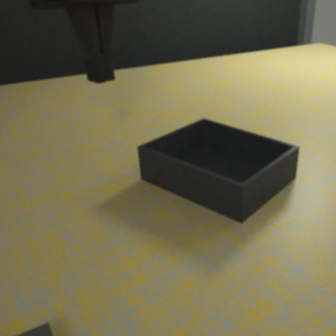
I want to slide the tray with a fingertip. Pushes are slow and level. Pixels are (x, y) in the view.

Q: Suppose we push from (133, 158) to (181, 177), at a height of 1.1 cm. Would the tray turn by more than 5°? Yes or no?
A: Yes
